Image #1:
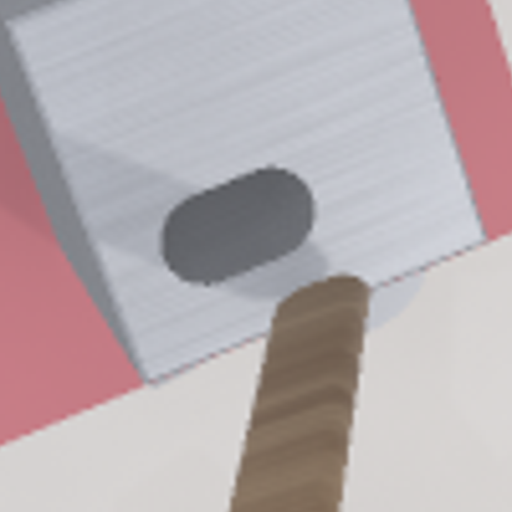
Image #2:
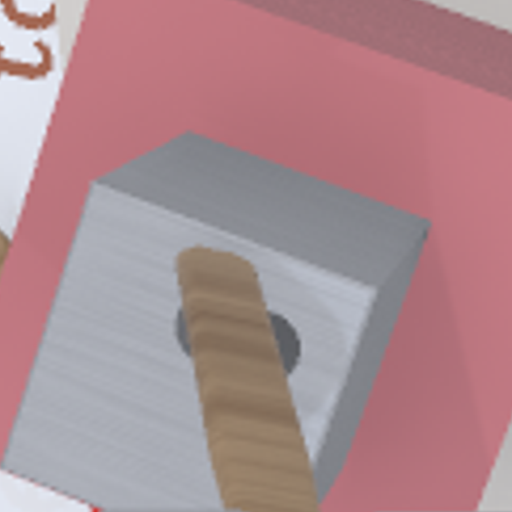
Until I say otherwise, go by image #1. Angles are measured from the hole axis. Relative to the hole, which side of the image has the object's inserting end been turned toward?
Right
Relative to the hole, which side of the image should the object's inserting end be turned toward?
Left
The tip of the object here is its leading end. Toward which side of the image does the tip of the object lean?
Right
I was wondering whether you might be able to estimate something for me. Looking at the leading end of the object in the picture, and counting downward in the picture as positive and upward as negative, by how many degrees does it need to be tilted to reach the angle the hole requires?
+4°
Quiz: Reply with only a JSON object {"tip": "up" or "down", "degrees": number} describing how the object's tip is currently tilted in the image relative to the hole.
{"tip": "up", "degrees": 4}
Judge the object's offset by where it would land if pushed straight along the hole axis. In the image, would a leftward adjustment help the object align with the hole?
Yes
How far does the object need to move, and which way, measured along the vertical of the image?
6.5 mm toward the top
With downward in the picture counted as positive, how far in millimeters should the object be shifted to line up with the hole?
-6.5 mm
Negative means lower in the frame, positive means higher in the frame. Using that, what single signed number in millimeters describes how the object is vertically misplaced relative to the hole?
-6.5 mm
